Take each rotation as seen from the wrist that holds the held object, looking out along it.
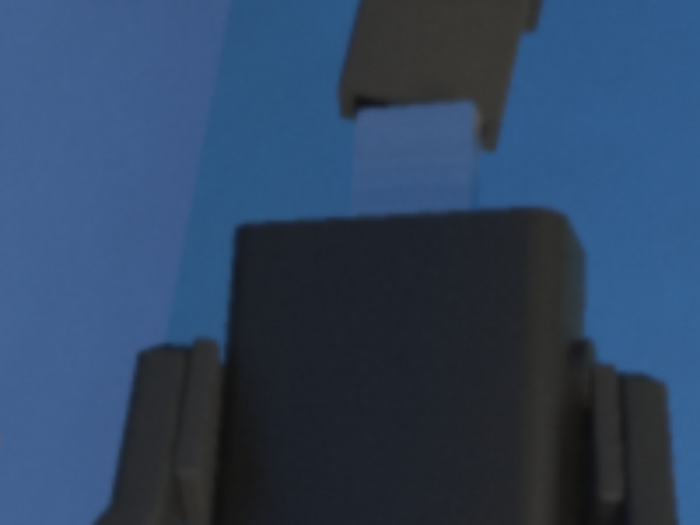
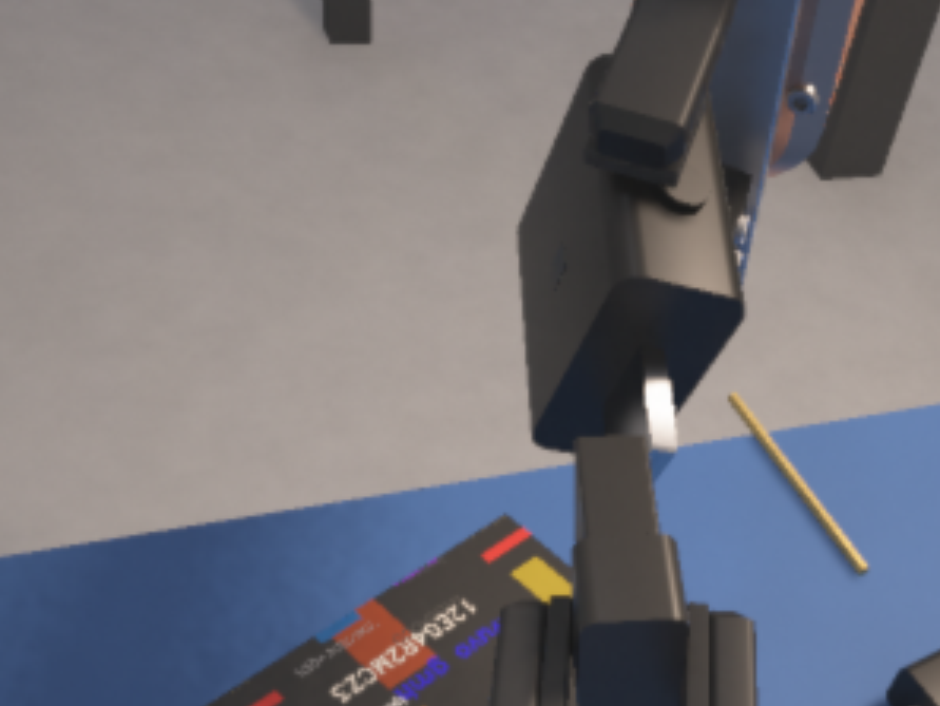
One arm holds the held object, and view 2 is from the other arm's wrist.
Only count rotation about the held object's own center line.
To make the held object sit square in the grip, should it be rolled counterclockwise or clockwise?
clockwise

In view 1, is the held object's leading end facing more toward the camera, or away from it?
away
